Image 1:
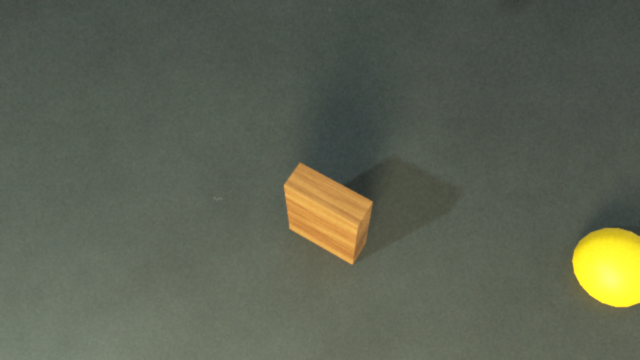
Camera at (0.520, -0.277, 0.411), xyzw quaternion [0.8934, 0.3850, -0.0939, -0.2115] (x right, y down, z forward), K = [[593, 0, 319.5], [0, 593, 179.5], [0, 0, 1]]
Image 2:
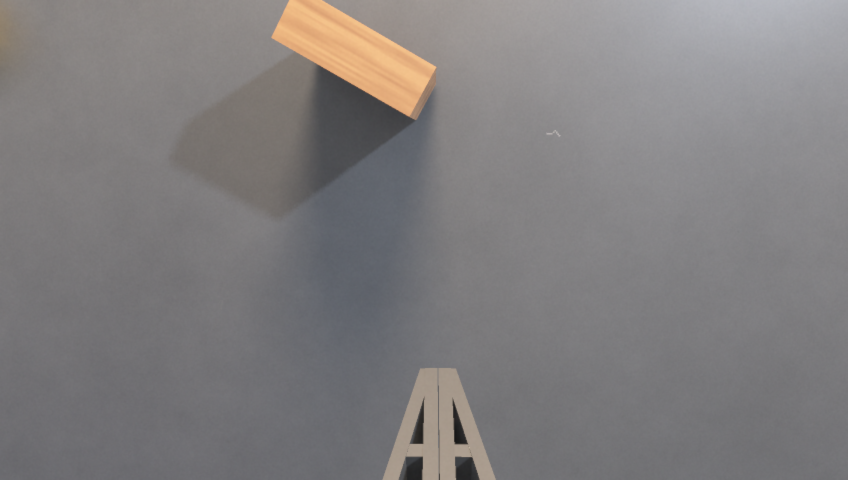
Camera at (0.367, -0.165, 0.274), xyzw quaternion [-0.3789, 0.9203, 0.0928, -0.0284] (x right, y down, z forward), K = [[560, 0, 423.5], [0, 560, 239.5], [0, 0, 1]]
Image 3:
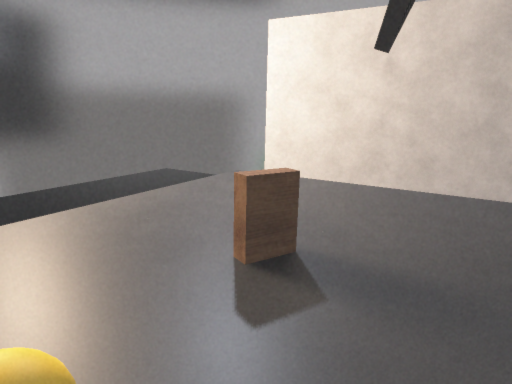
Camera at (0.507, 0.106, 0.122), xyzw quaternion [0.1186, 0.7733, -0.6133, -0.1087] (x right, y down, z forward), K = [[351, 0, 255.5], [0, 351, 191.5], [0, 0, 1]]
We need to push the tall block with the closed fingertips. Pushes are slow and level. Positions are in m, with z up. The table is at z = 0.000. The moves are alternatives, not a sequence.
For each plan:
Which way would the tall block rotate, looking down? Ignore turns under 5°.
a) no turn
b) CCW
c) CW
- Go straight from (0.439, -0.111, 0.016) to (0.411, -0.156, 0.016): c
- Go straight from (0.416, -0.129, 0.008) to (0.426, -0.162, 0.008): c
